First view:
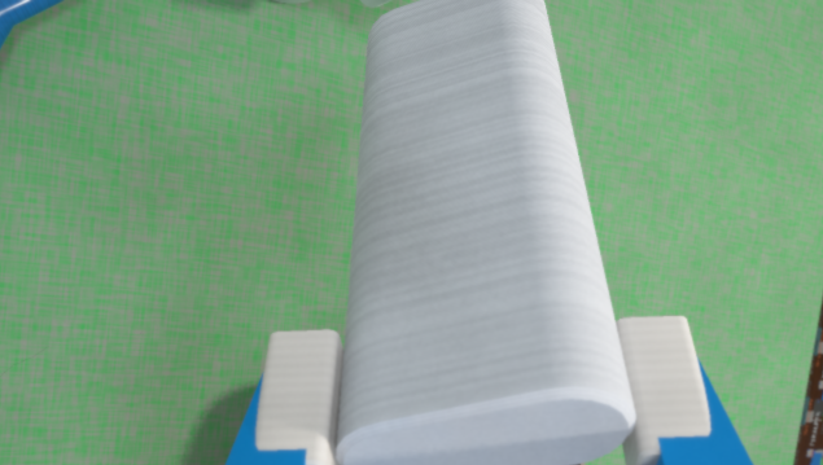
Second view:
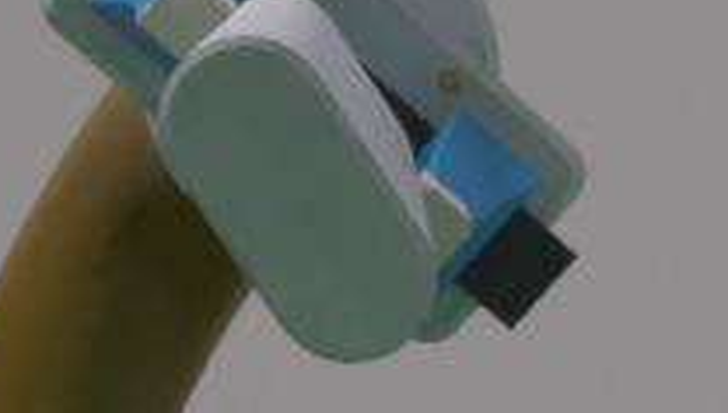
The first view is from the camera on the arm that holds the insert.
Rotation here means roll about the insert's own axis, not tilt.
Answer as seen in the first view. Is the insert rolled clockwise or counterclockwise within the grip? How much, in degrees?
Counterclockwise, 15°

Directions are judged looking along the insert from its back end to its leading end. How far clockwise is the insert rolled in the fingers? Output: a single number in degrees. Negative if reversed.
-15

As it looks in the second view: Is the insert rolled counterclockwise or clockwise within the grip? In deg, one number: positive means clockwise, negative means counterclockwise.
15
